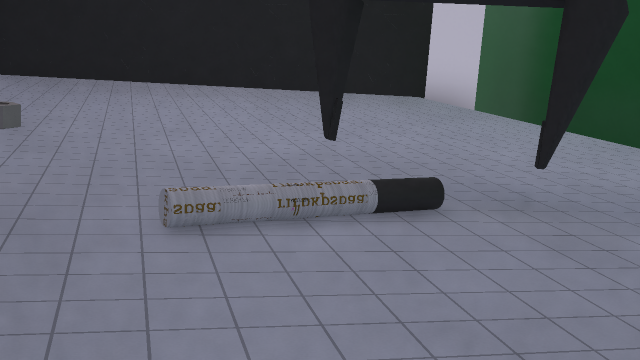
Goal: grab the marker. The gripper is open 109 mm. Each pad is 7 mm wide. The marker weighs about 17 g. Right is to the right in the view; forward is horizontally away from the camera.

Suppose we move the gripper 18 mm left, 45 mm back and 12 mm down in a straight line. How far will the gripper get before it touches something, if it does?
All the way
